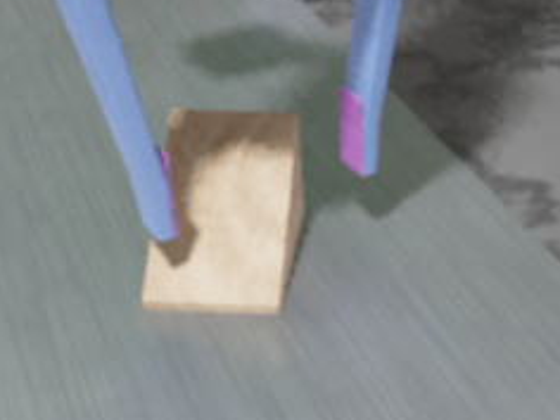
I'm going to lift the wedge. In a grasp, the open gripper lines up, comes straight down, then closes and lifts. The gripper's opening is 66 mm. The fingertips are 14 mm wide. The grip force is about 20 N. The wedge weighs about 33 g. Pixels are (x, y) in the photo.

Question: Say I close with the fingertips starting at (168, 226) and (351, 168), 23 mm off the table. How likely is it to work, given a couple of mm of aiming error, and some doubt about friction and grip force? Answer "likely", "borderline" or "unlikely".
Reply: unlikely
